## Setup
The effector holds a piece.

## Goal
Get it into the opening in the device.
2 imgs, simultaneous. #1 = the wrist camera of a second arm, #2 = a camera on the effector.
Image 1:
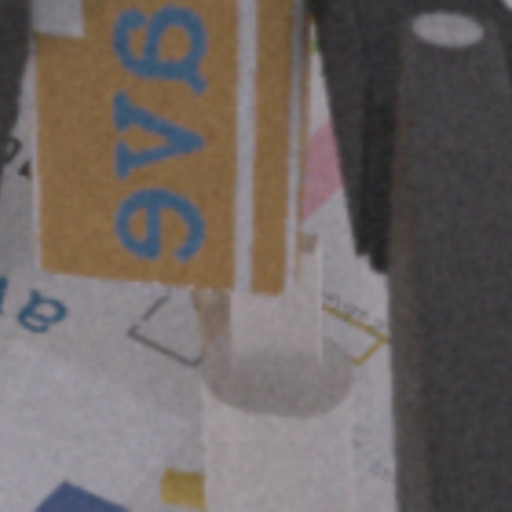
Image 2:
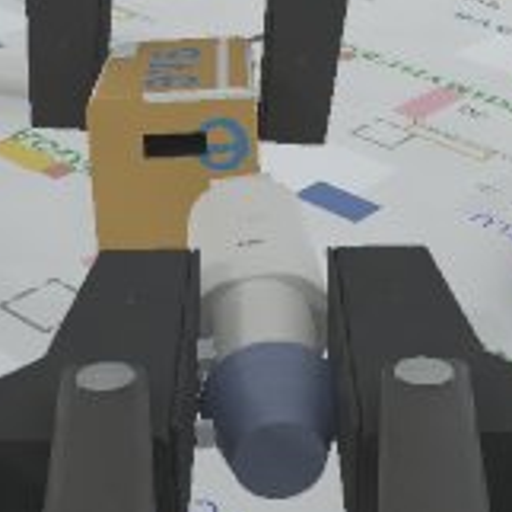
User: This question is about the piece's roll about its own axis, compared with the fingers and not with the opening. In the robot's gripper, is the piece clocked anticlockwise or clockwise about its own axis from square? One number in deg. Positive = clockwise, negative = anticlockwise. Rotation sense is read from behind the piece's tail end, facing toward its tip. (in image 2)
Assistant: -6
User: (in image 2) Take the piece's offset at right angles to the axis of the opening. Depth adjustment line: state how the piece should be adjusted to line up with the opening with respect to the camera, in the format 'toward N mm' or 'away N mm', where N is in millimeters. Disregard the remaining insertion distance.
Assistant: toward 4 mm
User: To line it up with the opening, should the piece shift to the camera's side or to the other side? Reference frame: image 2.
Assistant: the camera's side
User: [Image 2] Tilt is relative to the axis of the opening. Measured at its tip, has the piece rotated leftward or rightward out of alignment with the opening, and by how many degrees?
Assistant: Leftward, 2°
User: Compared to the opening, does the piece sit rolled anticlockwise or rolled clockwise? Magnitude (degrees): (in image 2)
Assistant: 4° anticlockwise
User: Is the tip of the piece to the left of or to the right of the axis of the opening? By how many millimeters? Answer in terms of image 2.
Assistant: 10 mm right
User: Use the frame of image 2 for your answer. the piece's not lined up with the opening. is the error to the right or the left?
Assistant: to the right
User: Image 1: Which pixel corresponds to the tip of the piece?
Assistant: (275, 239)
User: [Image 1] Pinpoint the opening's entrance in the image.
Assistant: (174, 231)
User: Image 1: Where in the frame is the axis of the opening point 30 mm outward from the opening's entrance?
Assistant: (173, 488)
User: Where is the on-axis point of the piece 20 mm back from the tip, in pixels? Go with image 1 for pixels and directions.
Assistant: (277, 407)
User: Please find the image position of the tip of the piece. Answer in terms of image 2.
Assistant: (242, 185)
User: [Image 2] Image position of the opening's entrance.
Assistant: (175, 145)
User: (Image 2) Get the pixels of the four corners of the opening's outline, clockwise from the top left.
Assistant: (143, 135), (205, 132), (207, 154), (144, 158)
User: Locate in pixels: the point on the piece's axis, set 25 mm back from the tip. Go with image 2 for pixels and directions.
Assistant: (251, 254)
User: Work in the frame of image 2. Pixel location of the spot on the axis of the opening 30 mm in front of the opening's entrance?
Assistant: (164, 219)
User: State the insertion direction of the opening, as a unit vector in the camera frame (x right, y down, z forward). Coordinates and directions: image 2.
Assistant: [-0.04, -0.21, 0.98]
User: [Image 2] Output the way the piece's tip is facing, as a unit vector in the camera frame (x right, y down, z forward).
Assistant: [-0.07, -0.22, 0.97]
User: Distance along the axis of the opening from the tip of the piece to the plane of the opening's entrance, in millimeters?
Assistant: 4 mm
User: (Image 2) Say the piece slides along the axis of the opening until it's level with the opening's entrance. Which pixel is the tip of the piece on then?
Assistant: (241, 176)
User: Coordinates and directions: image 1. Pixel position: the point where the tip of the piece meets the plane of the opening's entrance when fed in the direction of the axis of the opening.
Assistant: (276, 204)
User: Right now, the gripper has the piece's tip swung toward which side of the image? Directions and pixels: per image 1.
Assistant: Left
